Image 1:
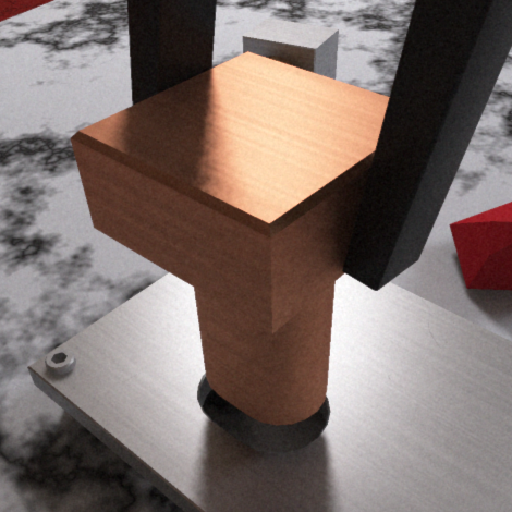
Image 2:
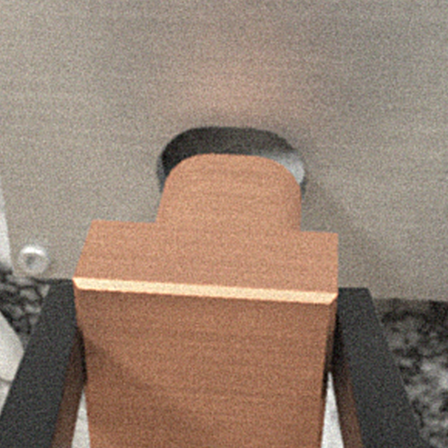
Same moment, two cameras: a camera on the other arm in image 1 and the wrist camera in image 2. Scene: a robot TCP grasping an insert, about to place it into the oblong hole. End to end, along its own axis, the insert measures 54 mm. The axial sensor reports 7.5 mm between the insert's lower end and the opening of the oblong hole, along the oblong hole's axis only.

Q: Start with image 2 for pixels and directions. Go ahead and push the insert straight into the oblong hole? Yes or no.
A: Yes. It's lined up and straight, so push it straight in.
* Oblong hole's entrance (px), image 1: (262, 399)
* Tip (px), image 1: (265, 378)
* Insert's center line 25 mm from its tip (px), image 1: (262, 282)
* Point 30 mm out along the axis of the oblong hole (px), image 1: (259, 291)
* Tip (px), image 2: (232, 198)
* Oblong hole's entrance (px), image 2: (230, 178)
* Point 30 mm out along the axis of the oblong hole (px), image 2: (217, 265)
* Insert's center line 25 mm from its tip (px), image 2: (220, 274)
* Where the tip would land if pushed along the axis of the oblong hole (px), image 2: (235, 178)
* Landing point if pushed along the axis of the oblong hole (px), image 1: (265, 401)
